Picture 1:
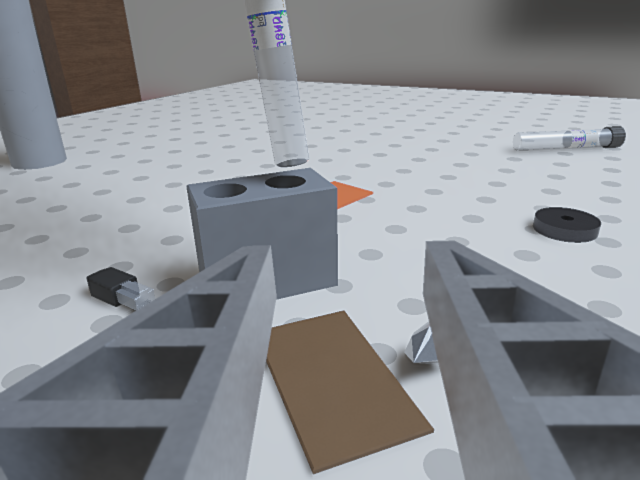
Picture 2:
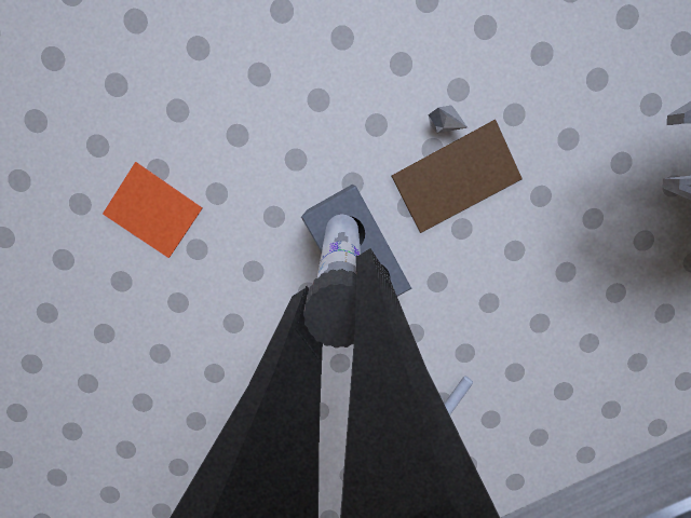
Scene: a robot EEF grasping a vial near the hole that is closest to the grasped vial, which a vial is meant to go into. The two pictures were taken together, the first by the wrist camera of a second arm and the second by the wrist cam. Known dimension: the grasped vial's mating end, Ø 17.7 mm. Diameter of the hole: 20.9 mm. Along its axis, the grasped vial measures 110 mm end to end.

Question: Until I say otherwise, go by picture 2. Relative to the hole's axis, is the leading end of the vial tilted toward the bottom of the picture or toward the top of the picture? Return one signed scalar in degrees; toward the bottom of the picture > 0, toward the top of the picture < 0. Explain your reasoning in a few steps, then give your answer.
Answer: Leading end at (342, 229)
50 mm back along its center line: (341, 257)
If it were straight, that would be at (344, 243)
The difference has a component of 14.4 px toward the bottom of the picture
At about 2.25 px/mm, that's 14.4 / 2.25 = 6.4 mm
Its rear end leans asin(6.4 / 50) = 7° that way, so its leading end points toward the top of the picture
Answer: -7
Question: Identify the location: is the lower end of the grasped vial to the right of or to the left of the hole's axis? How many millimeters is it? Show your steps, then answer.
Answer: Leading end at (342, 229), hole at (347, 233)
Gap along the axis ≈ 9.0 mm
Pushed straight in, it lands at (341, 227)
Its miss has a component of 5.1 px left
Scale that way ≈ 1.76 px/mm
Offset = 5.1 / 1.76 = 2.9 mm
Answer: 2.9 mm left
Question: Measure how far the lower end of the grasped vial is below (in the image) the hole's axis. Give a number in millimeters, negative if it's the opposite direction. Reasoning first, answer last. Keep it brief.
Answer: Leading end at (342, 229), hole at (347, 233)
Gap along the axis ≈ 9.0 mm
Pushed straight in, it lands at (341, 227)
Its miss has a component of 6.1 px toward the top of the picture
Scale that way ≈ 1.75 px/mm
Offset = 6.1 / 1.75 = 3.5 mm
Answer: -3.5
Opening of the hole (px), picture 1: (285, 181)
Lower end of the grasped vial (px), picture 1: (292, 162)
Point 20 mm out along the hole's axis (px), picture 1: (283, 142)
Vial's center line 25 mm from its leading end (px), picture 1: (283, 112)
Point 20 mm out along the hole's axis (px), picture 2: (348, 238)
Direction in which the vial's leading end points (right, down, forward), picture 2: [0.00, -0.31, 0.95]
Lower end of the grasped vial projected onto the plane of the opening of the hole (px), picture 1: (293, 179)
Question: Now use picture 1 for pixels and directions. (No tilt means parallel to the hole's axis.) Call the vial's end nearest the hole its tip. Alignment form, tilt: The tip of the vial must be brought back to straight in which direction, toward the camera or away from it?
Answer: The tip must be brought back 3° away from the camera.
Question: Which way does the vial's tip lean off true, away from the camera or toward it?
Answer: Toward
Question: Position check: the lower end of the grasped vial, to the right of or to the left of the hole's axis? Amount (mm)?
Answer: 4.0 mm right
